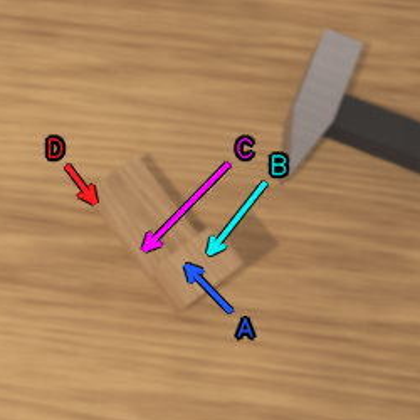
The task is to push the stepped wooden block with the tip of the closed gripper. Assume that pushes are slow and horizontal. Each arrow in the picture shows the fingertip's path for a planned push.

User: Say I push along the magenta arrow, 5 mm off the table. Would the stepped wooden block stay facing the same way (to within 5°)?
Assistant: No
